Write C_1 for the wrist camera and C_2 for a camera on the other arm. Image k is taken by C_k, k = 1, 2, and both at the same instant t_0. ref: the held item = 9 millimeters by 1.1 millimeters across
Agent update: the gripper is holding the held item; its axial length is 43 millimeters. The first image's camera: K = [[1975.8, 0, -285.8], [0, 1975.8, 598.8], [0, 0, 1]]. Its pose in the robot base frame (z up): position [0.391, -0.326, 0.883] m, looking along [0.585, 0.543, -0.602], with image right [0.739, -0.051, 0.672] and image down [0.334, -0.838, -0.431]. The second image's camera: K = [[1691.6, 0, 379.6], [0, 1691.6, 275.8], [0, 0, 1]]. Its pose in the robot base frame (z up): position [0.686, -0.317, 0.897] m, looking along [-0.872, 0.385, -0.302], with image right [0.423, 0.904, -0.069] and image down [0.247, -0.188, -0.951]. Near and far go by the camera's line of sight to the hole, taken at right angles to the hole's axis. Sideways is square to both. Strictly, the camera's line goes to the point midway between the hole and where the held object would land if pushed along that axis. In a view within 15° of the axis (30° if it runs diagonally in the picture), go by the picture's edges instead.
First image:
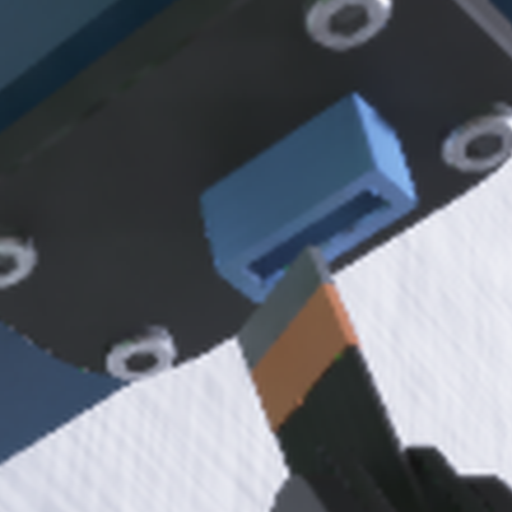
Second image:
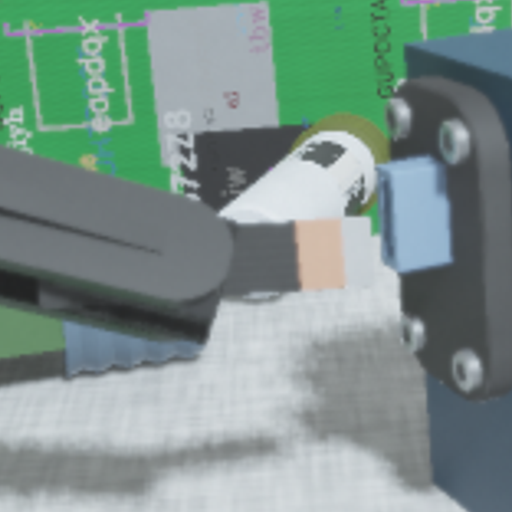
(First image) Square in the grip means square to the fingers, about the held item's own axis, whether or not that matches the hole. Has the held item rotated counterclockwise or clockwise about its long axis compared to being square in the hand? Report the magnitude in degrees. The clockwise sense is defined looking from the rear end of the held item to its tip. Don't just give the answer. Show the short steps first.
Across its tip, its midline runs from (241, 338) to (313, 246)
Square in the fingers, that would run from (263, 340) to (291, 244)
So it's rolled about 22° clockwise
=> clockwise, 22°
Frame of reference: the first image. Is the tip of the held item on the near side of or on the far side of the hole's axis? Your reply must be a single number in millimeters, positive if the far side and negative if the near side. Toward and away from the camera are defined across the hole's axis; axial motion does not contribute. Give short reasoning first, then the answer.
The first image: tip at (277, 293), hole at (315, 238)
The second image: tip at (371, 251), hole at (386, 219)
Let g be the gap along the axis, d the offset away from the first image's camera, and s the offset to the right in the first image
s ≈ -3.5 mm
In the first image it looks 2.9 mm out along the axis: 0.75 g + 0.66 d + 0.01 s = 2.9
In the second image it looks 2.7 mm out along the axis: 0.93 g - 0.28 d - 0.25 s = 2.7
Solving: g = 2.5 mm, d = 1.7 mm
=> 1.7
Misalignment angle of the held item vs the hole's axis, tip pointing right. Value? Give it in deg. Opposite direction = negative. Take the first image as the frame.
-5
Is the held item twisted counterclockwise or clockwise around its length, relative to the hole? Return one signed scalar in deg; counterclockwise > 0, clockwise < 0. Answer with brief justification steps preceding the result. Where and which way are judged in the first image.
Across its tip, its midline runs from (241, 338) to (313, 246)
Matched to the hole, that would run from (226, 330) to (329, 254)
So it's rolled about 20° counterclockwise
=> 20
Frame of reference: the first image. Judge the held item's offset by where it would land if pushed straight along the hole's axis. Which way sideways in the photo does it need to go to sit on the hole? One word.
right
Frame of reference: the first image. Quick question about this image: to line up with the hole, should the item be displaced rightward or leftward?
It should be displaced rightward.
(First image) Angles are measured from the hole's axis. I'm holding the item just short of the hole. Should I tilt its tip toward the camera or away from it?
Toward the camera.
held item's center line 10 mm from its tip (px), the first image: (315, 391)
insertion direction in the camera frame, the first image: [-0.03, -0.83, 0.56]
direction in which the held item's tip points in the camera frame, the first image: [-0.08, -0.76, 0.64]
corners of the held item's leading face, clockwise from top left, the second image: (366, 217), (369, 216), (375, 285), (372, 286)
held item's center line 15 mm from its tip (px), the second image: (259, 258)
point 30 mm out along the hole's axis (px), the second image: (162, 260)
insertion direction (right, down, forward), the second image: [0.91, -0.18, 0.36]
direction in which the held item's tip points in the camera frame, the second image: [0.93, -0.06, 0.36]
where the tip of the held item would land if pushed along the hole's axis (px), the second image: (388, 247)
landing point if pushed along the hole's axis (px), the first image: (270, 267)
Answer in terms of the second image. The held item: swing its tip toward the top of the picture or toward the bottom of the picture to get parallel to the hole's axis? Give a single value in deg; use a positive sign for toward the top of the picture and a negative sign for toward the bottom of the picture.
7
